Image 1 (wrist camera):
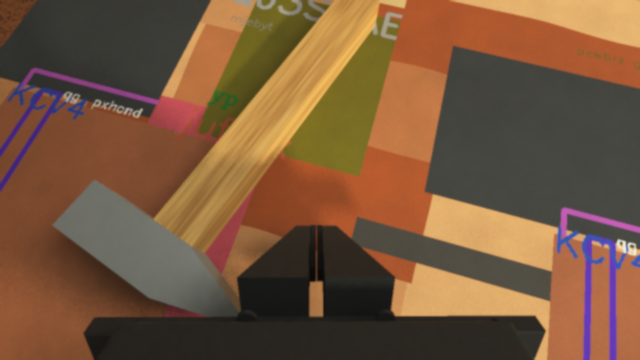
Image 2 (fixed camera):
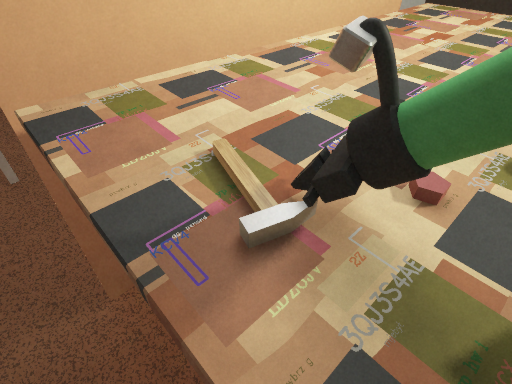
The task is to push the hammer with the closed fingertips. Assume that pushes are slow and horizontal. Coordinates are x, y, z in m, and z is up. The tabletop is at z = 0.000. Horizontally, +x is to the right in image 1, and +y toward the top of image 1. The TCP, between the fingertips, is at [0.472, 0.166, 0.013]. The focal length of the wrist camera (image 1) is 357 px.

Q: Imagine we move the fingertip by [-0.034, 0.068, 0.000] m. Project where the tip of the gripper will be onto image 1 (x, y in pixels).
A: [243, 82]

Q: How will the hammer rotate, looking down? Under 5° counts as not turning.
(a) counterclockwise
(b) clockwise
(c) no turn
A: a
